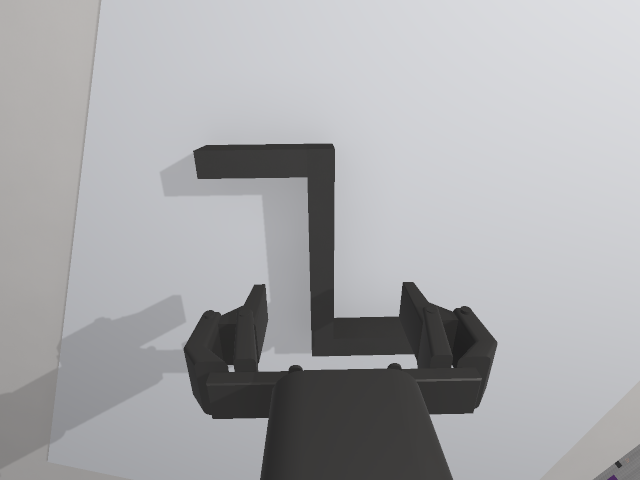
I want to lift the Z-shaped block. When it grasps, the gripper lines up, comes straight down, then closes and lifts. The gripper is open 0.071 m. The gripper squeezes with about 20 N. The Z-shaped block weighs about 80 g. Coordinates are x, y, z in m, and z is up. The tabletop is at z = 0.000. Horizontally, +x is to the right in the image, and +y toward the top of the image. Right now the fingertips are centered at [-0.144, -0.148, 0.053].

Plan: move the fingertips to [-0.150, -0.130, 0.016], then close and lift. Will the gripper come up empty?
No

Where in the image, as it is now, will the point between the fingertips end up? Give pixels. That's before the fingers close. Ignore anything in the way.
[321, 242]
